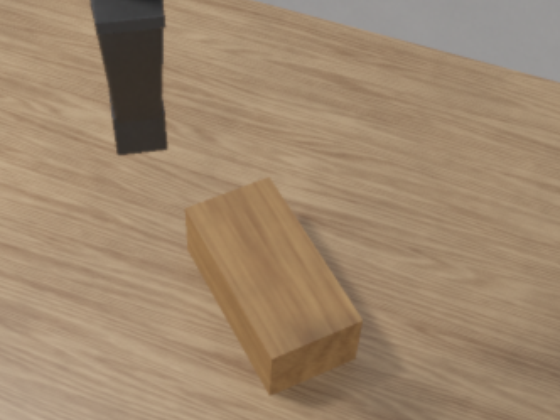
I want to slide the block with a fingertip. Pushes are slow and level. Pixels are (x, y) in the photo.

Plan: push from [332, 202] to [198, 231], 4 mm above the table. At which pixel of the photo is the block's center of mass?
[269, 282]

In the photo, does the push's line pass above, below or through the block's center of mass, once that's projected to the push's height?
Above it

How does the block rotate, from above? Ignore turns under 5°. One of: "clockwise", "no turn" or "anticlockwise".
anticlockwise
